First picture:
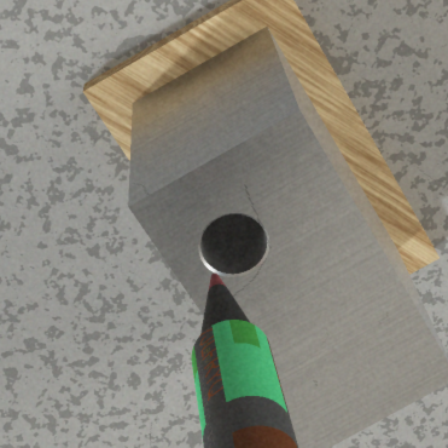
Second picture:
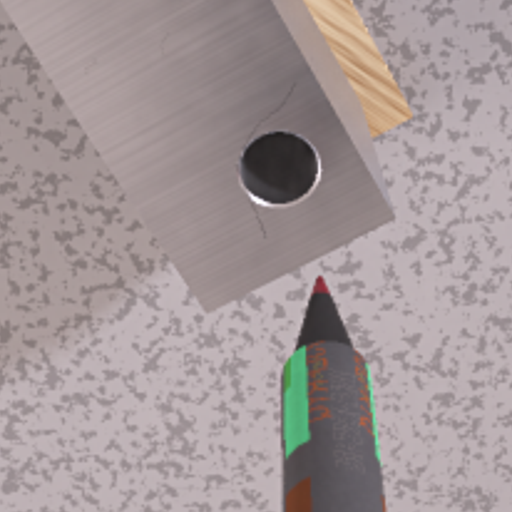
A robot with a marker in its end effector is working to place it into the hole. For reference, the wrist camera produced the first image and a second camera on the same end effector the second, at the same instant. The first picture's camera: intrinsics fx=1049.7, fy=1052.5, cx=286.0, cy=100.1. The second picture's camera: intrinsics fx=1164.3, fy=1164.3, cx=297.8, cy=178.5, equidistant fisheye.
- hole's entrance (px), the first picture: (234, 245)
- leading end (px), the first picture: (214, 275)
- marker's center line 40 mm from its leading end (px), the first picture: (243, 411)
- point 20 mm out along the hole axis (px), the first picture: (242, 297)
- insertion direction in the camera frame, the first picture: [-0.12, -0.34, 0.93]
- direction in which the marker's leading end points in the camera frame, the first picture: [-0.16, -0.30, 0.94]
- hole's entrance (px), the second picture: (279, 169)
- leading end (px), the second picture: (319, 279)
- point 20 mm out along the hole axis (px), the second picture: (284, 221)
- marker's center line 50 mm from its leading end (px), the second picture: (333, 500)
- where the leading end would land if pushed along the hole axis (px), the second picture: (309, 209)
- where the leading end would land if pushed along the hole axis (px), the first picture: (207, 212)
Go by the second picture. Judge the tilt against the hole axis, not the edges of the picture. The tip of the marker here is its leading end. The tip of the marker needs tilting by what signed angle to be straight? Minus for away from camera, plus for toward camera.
-1.8°
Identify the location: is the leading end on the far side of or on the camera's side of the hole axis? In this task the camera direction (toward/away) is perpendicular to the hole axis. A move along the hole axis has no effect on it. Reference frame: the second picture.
far side
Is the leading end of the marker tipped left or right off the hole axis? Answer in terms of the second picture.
right
